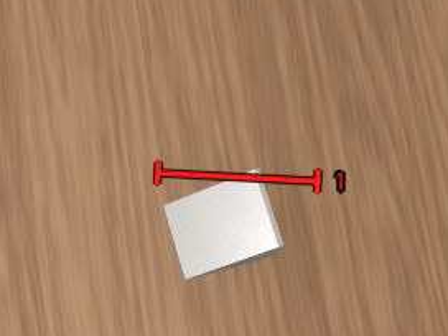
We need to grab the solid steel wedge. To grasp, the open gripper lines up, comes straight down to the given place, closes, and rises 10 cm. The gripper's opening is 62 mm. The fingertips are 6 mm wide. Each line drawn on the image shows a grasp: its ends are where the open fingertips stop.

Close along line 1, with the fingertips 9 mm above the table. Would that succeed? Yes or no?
No
